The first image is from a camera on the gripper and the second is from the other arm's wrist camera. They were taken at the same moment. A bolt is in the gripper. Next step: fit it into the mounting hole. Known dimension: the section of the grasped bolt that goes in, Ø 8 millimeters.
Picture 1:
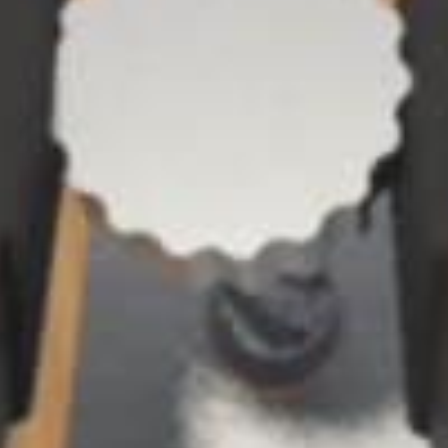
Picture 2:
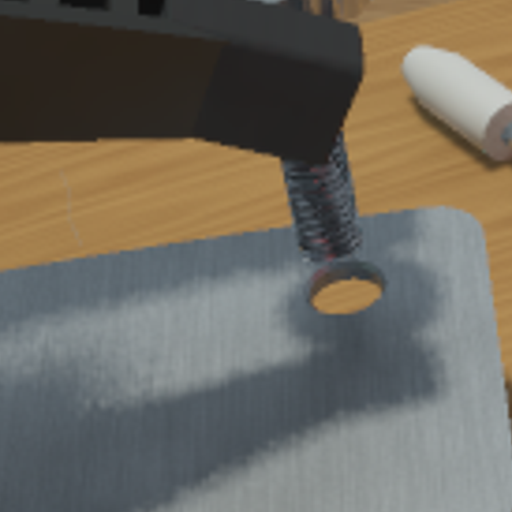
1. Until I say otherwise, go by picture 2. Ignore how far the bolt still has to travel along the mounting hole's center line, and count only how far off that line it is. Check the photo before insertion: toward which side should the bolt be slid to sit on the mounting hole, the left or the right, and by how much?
The right, 1 mm

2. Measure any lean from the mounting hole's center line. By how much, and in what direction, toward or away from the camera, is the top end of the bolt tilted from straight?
4° away from the camera
